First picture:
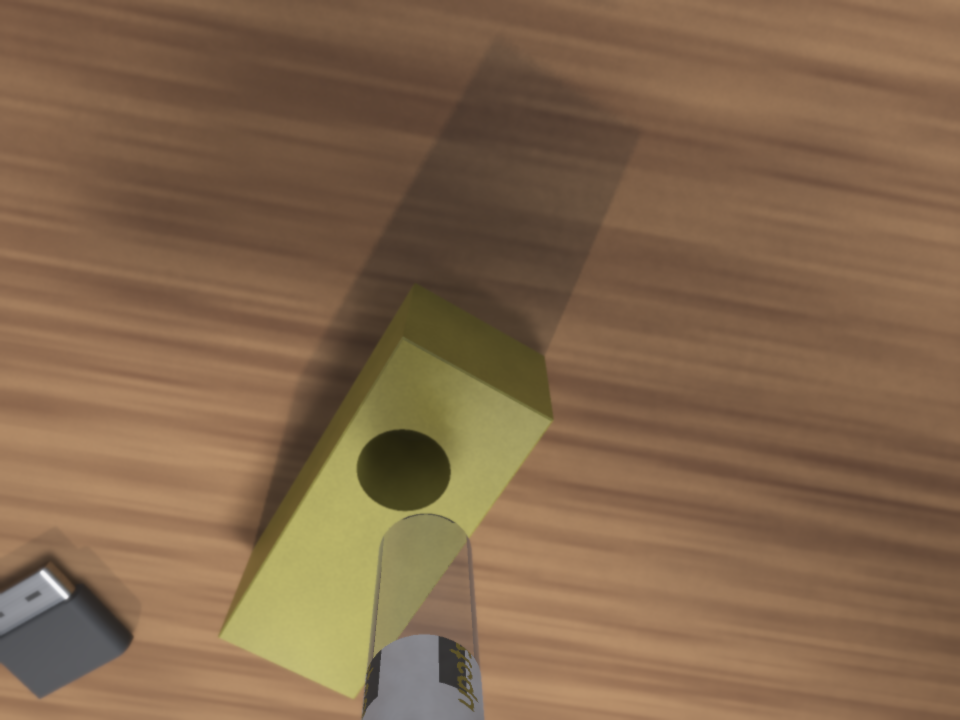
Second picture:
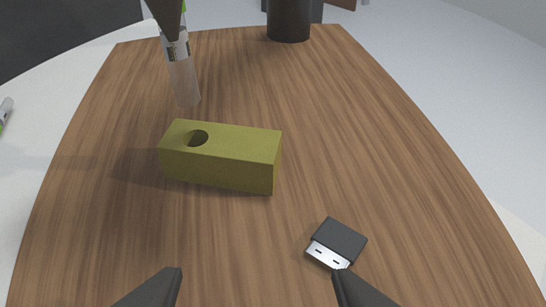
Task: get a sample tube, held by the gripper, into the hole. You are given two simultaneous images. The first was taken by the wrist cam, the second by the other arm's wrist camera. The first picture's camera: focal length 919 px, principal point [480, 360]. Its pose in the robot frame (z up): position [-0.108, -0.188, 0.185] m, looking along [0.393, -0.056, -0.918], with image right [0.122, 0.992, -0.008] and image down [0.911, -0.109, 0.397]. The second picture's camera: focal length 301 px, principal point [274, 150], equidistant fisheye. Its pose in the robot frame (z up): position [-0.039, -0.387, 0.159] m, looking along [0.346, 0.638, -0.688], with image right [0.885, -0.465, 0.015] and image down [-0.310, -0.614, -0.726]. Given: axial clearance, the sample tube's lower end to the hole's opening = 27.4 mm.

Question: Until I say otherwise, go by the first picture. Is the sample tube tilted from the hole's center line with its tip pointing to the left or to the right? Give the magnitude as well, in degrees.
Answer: left, 3 degrees

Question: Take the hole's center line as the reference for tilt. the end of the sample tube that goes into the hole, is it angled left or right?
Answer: left

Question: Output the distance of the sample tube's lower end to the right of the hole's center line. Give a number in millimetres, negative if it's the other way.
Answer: 6.3

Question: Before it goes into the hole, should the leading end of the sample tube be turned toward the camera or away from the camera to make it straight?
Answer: toward

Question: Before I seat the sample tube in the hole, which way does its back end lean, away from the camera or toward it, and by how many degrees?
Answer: Toward the camera, by 3 degrees.
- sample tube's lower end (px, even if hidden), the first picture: [425, 551]
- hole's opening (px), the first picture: [403, 471]
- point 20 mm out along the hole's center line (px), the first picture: [394, 524]
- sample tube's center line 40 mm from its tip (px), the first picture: [423, 705]
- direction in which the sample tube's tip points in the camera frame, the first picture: [-0.05, -0.35, 0.93]
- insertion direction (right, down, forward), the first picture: [0.01, -0.40, 0.92]
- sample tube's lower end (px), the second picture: [189, 102]
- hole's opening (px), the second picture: [195, 138]
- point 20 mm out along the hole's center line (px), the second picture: [190, 116]
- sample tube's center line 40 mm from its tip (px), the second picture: [176, 49]
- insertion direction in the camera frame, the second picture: [-0.01, 0.73, 0.69]
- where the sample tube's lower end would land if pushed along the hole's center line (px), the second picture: [195, 132]
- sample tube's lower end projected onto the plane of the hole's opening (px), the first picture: [433, 474]
